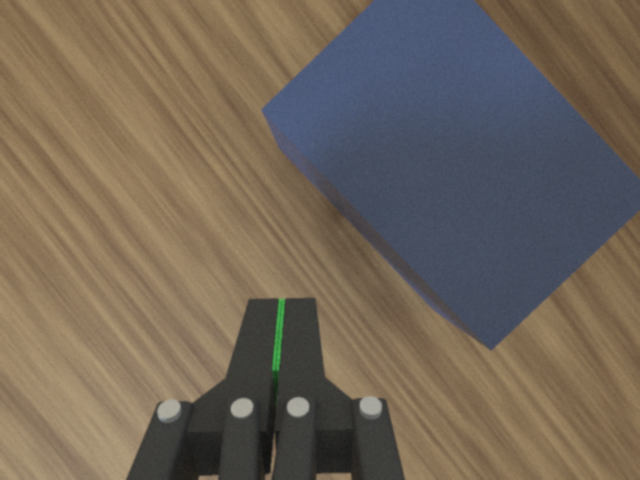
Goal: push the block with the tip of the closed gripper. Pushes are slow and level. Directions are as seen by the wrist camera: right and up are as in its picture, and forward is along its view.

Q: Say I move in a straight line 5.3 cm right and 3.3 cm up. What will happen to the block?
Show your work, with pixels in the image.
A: The push goes from [283, 319] to [462, 206].
In the image, it goes mostly right.
The center of mass is at [431, 167]. Projected to the push's height, it's at [452, 156].
The push's line passes below the center of mass.
Pushing right, below the center of mass, turns it counterclockwise.
Answer: It slides, and turns counterclockwise by about 25° (seen from above).
